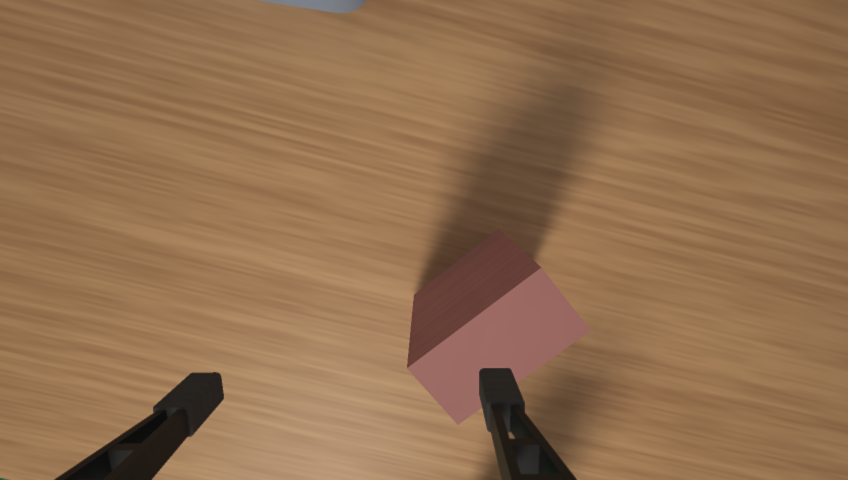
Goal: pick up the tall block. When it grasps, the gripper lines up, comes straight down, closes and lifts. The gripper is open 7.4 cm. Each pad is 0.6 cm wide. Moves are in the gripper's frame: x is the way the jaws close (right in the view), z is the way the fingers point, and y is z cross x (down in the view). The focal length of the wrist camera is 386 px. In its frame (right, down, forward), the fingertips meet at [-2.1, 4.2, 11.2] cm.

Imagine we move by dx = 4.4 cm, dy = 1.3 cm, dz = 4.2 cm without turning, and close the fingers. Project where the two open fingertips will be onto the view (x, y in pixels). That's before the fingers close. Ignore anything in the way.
[389, 353] and [574, 350]

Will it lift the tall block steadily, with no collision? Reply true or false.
true
